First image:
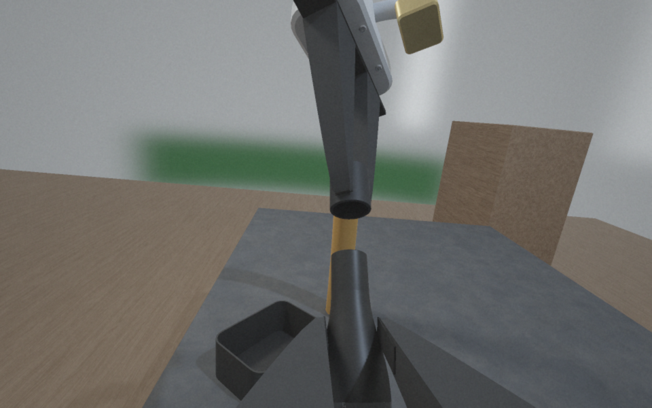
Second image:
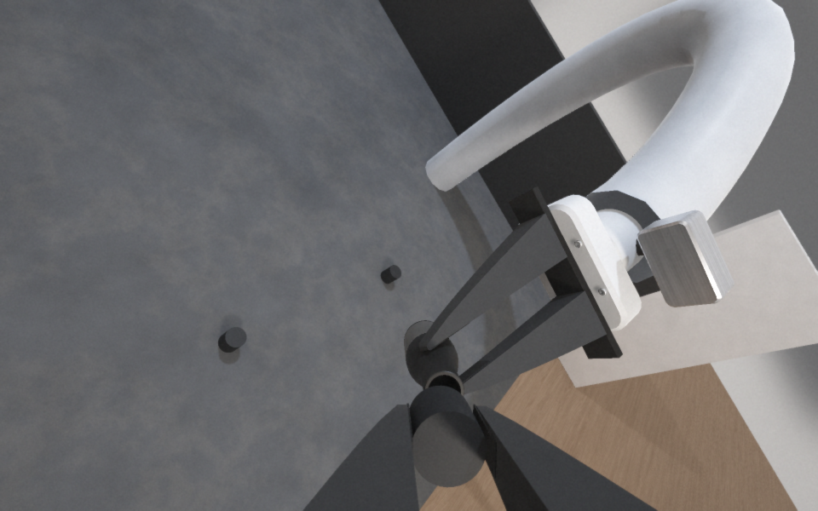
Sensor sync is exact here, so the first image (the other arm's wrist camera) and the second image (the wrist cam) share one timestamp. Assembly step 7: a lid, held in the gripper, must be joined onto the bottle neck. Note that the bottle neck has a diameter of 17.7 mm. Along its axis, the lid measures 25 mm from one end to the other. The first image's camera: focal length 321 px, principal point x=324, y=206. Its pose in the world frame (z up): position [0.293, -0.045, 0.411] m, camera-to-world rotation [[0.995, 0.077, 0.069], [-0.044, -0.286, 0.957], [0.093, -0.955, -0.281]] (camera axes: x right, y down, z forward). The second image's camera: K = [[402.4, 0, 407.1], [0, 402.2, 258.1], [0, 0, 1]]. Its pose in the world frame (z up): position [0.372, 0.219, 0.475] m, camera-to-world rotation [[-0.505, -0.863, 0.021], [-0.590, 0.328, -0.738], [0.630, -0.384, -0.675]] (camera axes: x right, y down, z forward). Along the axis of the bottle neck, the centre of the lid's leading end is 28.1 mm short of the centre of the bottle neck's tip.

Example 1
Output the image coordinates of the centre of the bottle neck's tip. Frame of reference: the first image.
x=348, y=255
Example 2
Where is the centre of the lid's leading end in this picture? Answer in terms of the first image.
x=350, y=210
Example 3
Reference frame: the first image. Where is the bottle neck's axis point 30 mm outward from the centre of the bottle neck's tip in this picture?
x=347, y=203
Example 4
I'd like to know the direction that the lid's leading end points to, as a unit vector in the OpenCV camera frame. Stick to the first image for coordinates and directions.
[0.00, 0.87, -0.49]
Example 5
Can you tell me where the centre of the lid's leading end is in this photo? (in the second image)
x=439, y=416
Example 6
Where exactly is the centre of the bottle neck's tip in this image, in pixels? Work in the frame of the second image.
x=444, y=391
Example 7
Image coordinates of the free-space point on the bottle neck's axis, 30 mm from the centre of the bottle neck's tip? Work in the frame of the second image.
x=454, y=418
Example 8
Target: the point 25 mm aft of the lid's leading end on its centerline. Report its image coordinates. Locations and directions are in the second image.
x=448, y=448
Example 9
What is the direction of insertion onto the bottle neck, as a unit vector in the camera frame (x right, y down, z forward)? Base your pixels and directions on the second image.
[-0.03, 0.01, 1.00]
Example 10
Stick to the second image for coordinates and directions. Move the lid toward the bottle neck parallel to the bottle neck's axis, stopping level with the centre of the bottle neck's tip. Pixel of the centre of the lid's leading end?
x=432, y=391
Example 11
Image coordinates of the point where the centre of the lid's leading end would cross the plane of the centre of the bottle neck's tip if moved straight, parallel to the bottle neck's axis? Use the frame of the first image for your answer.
x=352, y=259
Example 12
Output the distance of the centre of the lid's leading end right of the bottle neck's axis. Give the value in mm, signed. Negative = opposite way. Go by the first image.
+1.8
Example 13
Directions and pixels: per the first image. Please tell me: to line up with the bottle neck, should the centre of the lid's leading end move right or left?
Left
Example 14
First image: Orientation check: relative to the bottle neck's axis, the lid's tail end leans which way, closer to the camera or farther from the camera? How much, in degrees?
0 degrees
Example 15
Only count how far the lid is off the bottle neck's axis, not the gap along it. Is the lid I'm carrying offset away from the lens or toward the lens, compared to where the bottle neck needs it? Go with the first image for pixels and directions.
It's offset away from the lens.
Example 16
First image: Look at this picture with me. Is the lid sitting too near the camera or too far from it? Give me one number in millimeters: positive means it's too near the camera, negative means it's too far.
-5.0 mm
